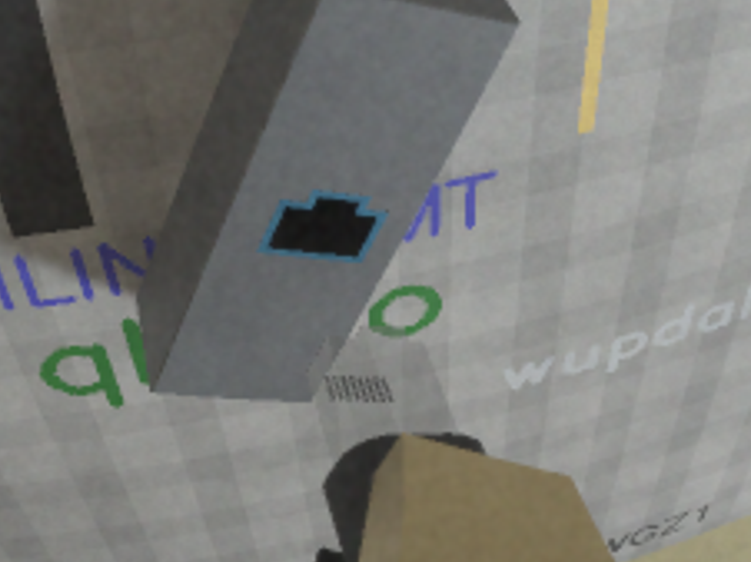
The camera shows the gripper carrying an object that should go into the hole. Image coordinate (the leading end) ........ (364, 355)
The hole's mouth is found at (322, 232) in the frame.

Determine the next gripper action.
It's lined up and straight, so push it straight in.
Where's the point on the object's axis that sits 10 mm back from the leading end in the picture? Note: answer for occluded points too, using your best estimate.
(388, 427)
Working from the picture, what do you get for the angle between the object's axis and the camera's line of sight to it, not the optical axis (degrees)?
55°
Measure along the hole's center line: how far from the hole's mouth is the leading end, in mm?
19.6 mm
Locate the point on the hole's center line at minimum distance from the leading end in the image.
(363, 355)
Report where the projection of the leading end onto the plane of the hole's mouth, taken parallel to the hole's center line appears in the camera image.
(323, 232)
